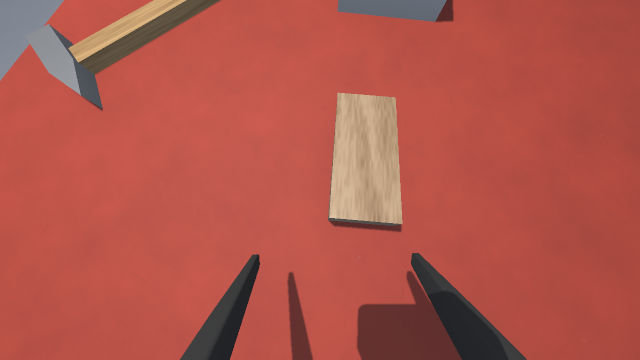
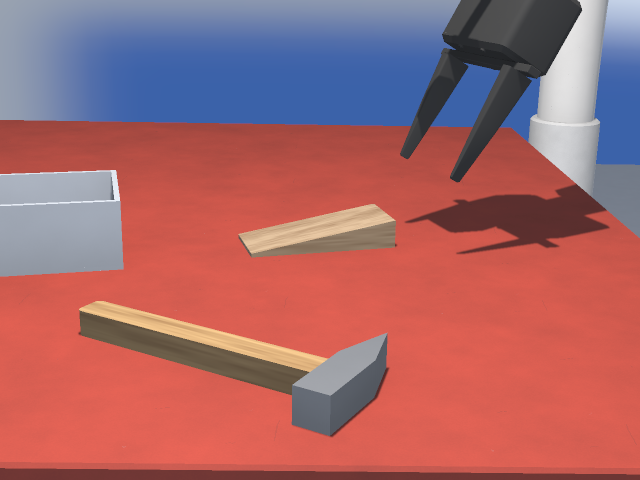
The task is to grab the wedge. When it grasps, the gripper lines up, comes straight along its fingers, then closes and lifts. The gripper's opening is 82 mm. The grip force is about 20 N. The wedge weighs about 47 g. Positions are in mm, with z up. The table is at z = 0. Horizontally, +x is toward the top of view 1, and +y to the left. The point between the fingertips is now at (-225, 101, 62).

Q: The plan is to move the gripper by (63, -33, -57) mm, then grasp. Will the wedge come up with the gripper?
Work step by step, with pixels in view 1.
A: Open fingertips: (319, 175) and (418, 175)
Their height above the table: 5 mm
Way in: clear.
The fingers overlap it by 17 mm from their tips.
Width at the pads: 53 mm
Once gripped, the pads press on it head-on.
Weight: about 47 g
Center of mass: (364, 169)
The pads can hold that.
Answer: Yes.

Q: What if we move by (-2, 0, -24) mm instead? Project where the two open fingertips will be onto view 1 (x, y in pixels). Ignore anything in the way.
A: (268, 260) and (397, 259)

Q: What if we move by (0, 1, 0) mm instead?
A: (258, 259) and (410, 258)
